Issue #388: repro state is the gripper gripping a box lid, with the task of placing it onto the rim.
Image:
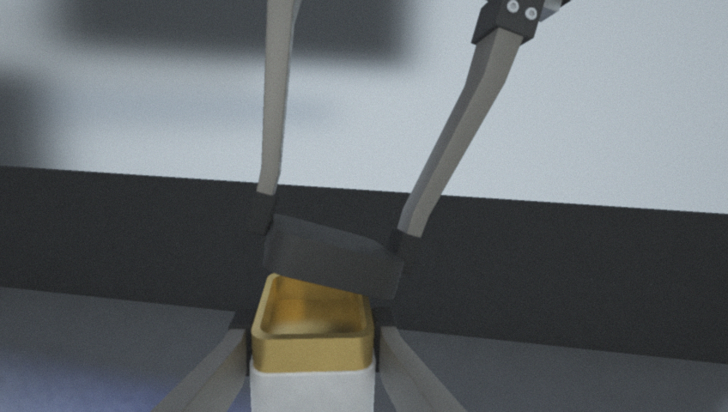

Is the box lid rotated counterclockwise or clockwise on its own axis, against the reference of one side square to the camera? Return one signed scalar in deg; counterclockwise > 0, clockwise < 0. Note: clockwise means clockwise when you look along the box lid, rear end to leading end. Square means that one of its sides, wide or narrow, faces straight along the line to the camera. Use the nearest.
+10
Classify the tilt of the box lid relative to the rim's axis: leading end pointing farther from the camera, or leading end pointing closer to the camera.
closer
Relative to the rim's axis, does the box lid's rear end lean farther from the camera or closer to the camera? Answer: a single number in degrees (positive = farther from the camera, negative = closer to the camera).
+13
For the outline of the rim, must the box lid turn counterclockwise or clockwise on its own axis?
clockwise
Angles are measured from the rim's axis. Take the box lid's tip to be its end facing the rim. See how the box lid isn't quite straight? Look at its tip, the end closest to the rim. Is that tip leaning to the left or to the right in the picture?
Left
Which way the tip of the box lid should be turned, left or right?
It should be turned to the right.
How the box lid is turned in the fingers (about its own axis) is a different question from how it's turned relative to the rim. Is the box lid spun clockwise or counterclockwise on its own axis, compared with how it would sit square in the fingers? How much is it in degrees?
counterclockwise, 4°
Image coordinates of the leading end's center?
(323, 268)
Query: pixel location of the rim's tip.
(315, 300)
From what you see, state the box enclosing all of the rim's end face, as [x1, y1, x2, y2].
[248, 271, 376, 340]
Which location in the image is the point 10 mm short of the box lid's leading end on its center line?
(330, 245)
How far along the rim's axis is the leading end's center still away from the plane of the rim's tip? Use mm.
13.1 mm
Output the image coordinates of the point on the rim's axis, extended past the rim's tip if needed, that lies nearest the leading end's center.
(315, 270)
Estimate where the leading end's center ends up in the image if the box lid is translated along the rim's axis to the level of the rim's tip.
(322, 297)
